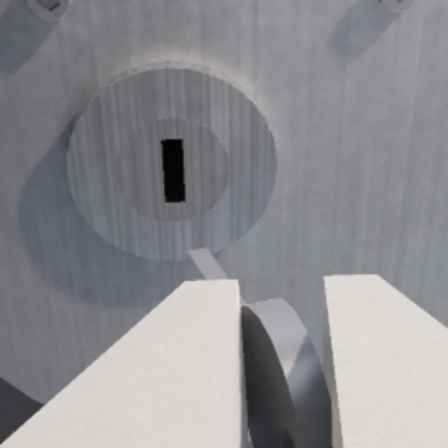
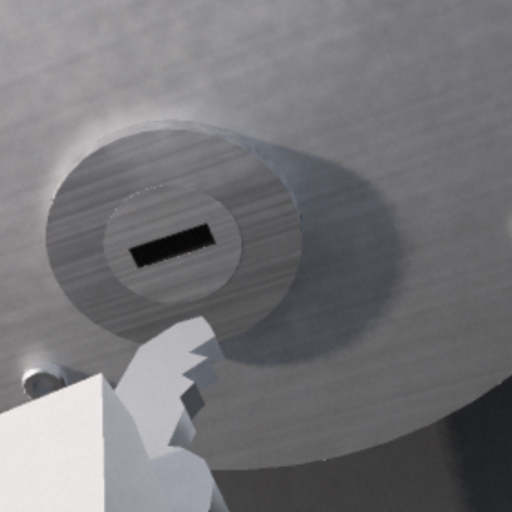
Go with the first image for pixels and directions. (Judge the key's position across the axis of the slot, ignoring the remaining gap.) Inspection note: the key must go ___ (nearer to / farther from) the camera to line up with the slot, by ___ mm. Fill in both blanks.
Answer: Nearer to, 4 mm
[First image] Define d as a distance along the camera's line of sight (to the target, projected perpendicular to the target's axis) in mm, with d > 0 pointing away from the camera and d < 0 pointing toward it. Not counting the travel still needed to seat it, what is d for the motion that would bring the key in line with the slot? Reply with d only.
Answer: -4
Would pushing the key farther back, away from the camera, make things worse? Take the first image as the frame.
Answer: Yes
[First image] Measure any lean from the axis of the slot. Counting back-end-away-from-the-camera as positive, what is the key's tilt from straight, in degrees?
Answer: -8 degrees
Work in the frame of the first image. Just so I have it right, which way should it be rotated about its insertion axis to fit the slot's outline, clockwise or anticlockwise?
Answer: Clockwise
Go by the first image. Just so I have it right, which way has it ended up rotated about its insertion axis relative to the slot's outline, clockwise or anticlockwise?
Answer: Anticlockwise
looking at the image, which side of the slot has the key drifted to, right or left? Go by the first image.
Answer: right
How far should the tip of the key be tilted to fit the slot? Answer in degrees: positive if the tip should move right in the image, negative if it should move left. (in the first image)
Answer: +11°
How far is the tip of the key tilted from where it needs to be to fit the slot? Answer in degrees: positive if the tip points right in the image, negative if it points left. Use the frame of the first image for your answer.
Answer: -11°
